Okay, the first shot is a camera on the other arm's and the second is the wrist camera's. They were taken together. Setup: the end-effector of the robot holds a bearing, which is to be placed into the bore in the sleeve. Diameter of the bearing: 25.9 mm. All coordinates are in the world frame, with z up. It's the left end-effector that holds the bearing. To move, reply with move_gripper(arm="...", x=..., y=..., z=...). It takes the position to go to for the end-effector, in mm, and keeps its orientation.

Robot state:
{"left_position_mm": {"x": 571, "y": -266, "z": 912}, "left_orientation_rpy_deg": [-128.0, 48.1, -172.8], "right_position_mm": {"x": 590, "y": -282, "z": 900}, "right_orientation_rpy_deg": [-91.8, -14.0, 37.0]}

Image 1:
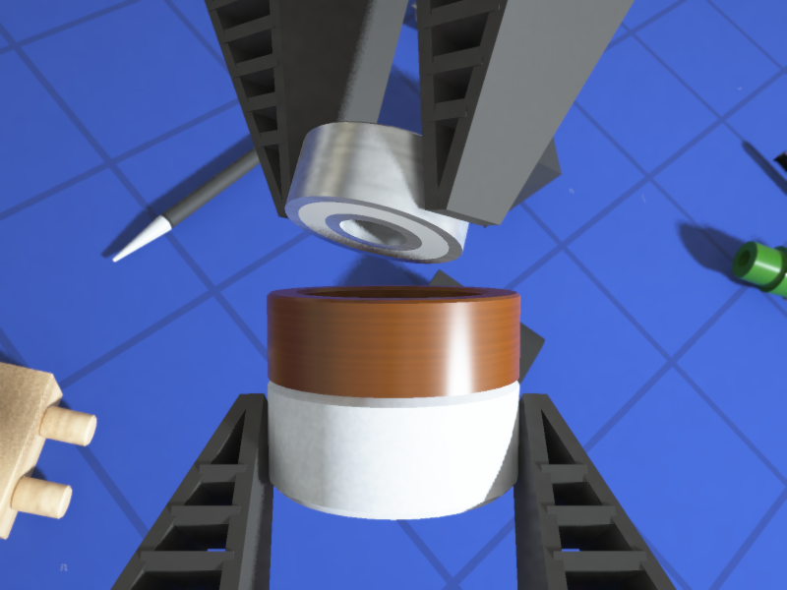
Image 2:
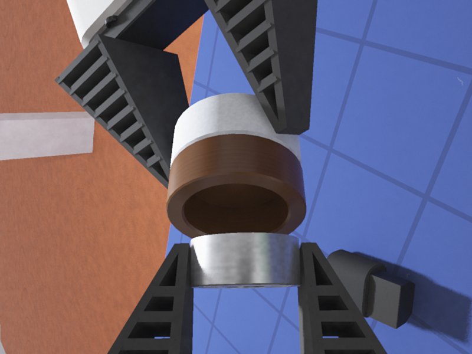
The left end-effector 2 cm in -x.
move_gripper(arm="left", x=551, y=-266, z=912)
